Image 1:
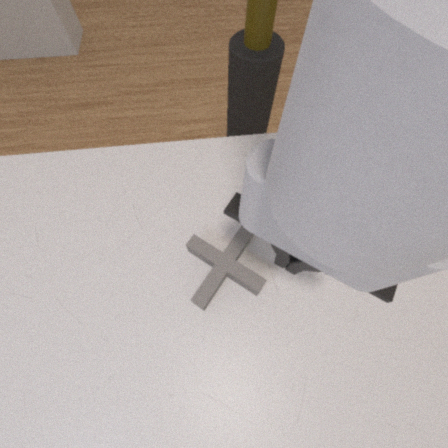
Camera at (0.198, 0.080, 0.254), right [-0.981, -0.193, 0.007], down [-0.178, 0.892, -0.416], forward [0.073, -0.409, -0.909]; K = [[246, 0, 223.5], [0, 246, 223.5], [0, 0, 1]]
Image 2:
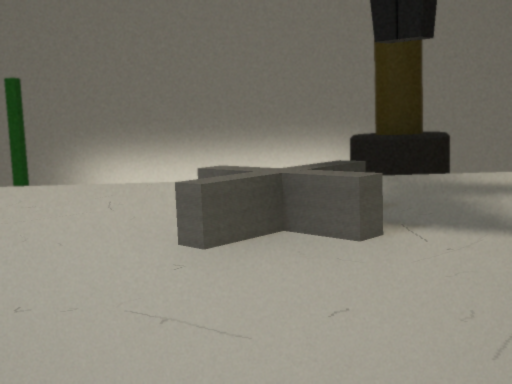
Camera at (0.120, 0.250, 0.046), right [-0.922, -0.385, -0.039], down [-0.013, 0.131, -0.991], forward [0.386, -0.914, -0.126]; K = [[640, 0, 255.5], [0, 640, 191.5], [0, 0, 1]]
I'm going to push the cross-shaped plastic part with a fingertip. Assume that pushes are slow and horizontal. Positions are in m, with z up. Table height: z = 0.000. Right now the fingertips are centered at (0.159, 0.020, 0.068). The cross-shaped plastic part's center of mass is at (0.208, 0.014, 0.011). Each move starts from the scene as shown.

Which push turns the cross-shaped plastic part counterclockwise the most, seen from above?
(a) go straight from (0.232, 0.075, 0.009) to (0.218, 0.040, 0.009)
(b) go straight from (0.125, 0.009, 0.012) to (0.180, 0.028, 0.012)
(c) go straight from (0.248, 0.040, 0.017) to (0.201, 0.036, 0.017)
(c)

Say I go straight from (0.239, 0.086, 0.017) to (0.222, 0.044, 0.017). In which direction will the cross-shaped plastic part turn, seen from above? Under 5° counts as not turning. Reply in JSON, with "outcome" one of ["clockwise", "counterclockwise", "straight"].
{"outcome": "straight"}

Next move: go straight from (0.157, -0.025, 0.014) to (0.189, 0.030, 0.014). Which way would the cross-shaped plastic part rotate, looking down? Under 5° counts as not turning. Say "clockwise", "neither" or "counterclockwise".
clockwise
